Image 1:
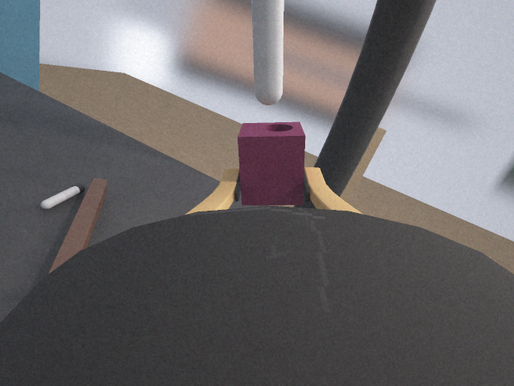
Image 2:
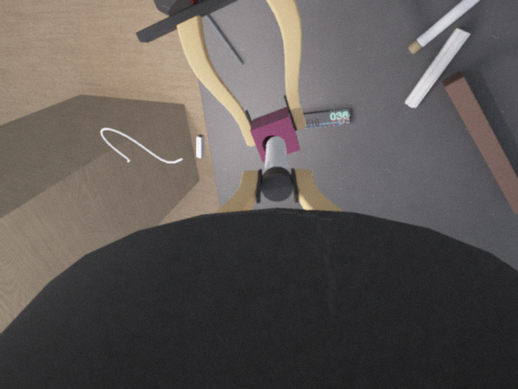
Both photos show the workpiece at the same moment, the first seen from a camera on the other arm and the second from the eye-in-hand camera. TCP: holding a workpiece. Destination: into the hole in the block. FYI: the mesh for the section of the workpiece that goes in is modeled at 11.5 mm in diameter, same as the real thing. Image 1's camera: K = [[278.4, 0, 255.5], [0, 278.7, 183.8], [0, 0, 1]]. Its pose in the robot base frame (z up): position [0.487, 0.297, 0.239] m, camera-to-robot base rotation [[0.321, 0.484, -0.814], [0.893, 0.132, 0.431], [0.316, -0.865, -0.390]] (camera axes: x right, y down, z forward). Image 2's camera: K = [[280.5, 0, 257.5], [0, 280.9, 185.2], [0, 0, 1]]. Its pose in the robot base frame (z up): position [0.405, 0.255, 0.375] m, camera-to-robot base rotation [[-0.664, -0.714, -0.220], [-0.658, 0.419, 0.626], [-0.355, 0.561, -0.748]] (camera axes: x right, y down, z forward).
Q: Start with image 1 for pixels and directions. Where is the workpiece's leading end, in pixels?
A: (268, 104)
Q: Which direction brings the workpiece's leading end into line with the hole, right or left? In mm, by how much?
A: Right, 4.0 mm
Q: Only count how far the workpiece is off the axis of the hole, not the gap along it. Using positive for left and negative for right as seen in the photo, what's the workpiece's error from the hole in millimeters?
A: +4.0 mm
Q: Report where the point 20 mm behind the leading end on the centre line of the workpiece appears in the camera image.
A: (268, 51)
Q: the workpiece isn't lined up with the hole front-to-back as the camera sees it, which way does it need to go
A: back, away from the camera
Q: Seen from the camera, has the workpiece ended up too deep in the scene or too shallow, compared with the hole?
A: Too shallow
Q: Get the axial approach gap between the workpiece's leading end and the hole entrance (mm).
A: 10.5 mm
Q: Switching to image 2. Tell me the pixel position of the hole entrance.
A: (271, 144)
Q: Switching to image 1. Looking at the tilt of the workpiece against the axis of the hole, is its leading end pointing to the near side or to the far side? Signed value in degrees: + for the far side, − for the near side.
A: 0
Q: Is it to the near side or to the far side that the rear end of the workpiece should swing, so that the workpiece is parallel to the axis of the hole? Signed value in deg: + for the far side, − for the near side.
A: 0
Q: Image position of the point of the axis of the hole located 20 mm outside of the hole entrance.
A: (278, 79)
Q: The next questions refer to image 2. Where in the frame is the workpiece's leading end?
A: (276, 143)
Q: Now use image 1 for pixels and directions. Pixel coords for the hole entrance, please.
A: (278, 127)
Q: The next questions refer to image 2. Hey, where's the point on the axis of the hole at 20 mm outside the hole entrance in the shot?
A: (271, 155)
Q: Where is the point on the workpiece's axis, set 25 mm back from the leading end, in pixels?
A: (276, 157)
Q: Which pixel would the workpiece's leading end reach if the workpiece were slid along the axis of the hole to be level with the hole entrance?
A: (275, 138)
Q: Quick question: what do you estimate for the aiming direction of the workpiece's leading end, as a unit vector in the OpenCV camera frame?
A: [0.05, -0.46, 0.89]
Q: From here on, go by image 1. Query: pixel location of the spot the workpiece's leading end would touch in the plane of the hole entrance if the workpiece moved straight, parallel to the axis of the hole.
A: (269, 129)
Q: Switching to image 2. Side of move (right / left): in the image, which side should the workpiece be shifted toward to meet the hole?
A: Left
